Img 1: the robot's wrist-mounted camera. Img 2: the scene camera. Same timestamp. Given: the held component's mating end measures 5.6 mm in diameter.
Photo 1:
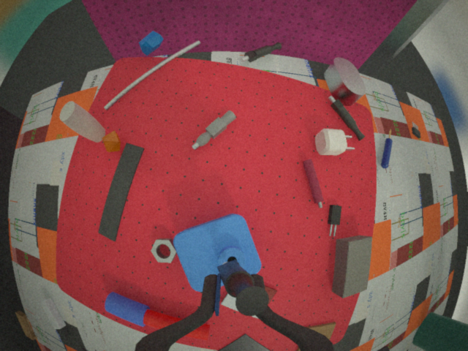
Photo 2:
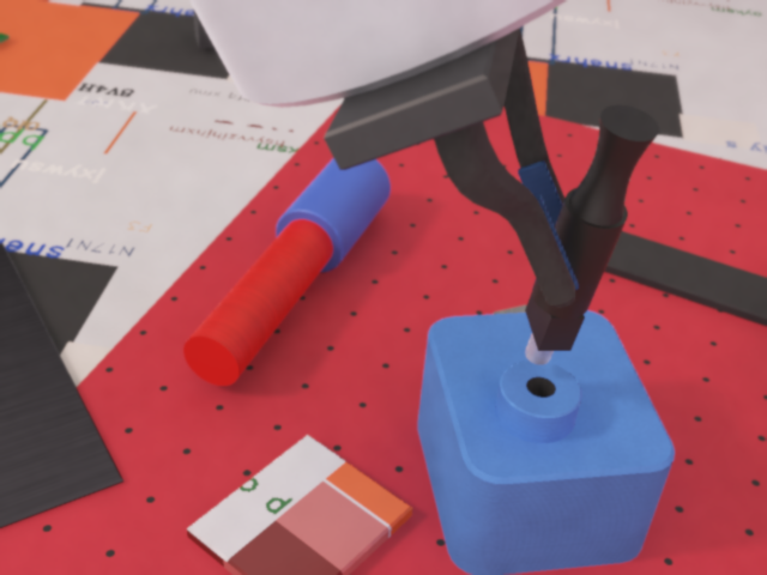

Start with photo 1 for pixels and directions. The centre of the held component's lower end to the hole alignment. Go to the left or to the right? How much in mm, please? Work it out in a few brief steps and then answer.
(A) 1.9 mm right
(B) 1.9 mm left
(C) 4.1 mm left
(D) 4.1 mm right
Tip at [226, 266], hole at [232, 260]
Gap along the axis ≈ 5.3 mm
Pushed straight in, it lands at [226, 263]
Its miss has a component of 6.4 px to the left
Scale that way ≈ 1.57 px/mm
Offset = 6.4 / 1.57 = 4.1 mm
So: D

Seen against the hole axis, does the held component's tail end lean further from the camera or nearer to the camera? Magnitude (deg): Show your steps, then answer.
Tip at [226, 266]
50 mm back along its center line: [244, 291]
If it were straight, that would be at [231, 305]
The difference has a component of 10.9 px nearer to the camera
At about 2.34 px/mm, that's 10.9 / 2.34 = 4.7 mm
Its tail end leans asin(4.7 / 50) = 5° that way, so its tip points further from the camera
So: 5 degrees nearer

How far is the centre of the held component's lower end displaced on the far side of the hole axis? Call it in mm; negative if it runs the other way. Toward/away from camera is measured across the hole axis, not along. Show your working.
Photo 1: tip at [226, 266], hole at [232, 260]
Photo 2: tip at [537, 355], hole at [541, 387]
Let g be the gap along the axis, d the offset away from photo 1's camera, and s the offset to the right in photo 1
s ≈ -4.0 mm
In photo 1 it looks 2.4 mm out along the axis: 0.28 g + 0.96 d + 0.06 s = 2.4
In photo 2 it looks 6.4 mm out along the axis: 0.73 g - 0.16 d - 0.66 s = 6.4
Solving: g = 5.4 mm, d = 1.2 mm
So: 1.2

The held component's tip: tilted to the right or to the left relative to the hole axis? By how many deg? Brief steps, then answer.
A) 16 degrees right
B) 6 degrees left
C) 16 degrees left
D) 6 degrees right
Tip at [226, 266]
50 mm back along its center line: [244, 291]
If it were straight, that would be at [231, 305]
The difference has a component of 15.4 px to the right
At about 2.85 px/mm, that's 15.4 / 2.85 = 5.4 mm
Its tail end leans asin(5.4 / 50) = 6° that way, so its tip points to the left
So: B
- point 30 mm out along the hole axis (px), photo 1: [236, 276]
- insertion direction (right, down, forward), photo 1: [-0.07, 0.20, 0.98]
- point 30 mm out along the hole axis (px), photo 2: [565, 276]
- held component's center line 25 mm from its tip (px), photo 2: [570, 272]
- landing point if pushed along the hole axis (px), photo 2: [533, 373]
